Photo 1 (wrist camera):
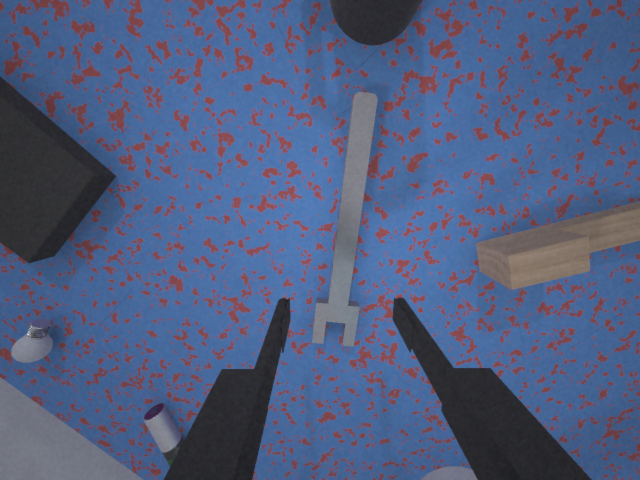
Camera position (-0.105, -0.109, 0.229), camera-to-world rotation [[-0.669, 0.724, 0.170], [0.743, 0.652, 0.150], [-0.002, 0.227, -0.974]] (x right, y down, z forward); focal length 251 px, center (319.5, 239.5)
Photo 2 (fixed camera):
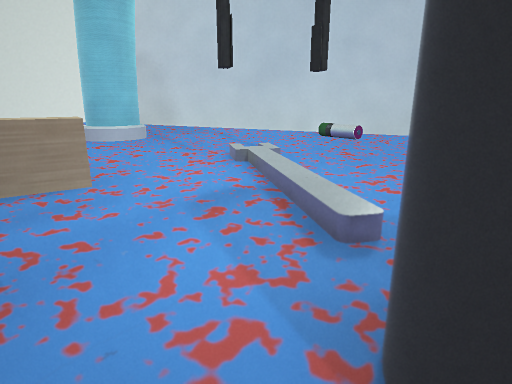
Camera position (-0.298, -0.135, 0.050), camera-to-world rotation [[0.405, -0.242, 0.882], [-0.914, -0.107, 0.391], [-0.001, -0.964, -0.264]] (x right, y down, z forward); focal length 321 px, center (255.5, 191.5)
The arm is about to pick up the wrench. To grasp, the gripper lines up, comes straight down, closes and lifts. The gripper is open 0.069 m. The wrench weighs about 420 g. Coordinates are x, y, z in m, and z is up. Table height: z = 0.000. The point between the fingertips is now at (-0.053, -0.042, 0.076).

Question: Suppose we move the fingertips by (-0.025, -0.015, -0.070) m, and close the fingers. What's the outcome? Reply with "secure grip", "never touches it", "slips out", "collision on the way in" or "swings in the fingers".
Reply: secure grip

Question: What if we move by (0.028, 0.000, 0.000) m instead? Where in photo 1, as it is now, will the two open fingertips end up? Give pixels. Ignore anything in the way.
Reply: (264, 336) and (364, 335)
